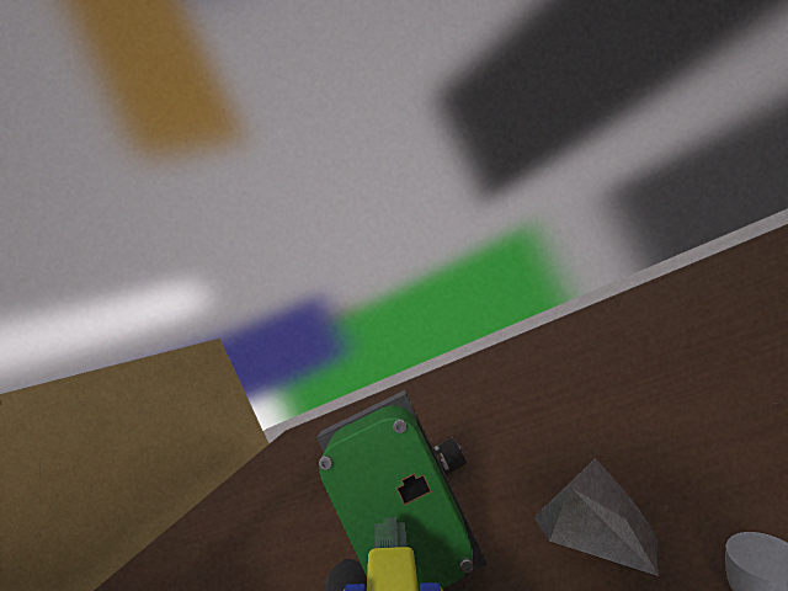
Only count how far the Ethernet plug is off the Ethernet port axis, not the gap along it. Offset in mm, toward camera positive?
-8.9 mm
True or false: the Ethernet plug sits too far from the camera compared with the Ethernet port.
True
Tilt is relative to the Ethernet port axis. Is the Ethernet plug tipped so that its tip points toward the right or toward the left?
Its tip points toward the left.
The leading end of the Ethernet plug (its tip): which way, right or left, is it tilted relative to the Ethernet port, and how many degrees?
Left, 2°
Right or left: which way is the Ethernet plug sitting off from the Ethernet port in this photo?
left
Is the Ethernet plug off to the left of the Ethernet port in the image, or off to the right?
It's off to the left.
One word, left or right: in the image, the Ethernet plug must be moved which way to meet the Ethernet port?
right
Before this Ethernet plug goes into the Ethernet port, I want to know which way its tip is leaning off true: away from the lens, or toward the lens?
Toward the lens
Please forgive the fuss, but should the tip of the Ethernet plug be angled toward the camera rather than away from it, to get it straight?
No
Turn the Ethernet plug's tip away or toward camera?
away
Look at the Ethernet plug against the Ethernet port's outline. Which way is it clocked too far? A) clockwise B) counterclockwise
A
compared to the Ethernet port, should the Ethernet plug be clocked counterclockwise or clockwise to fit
counterclockwise
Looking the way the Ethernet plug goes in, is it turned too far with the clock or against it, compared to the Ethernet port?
With it
